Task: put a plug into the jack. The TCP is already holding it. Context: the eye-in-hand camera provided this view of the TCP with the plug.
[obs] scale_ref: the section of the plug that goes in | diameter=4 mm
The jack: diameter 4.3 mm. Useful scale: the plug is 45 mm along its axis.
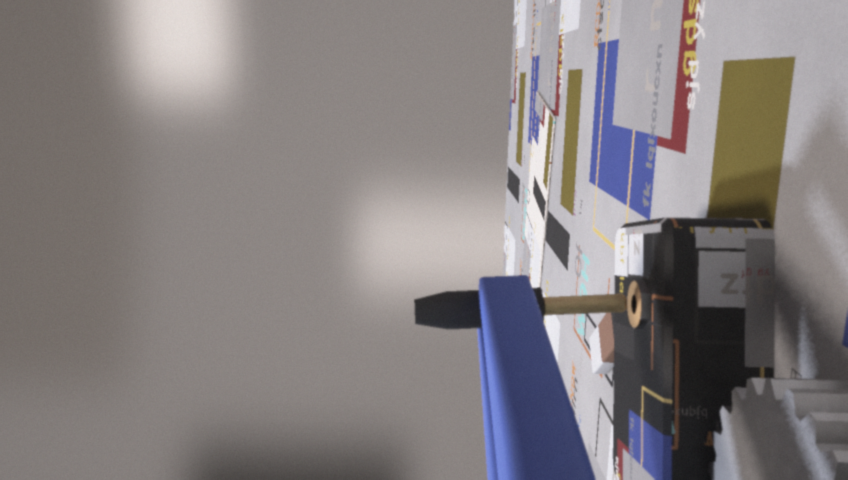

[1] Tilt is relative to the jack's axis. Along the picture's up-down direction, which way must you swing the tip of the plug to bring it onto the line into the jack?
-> Downward
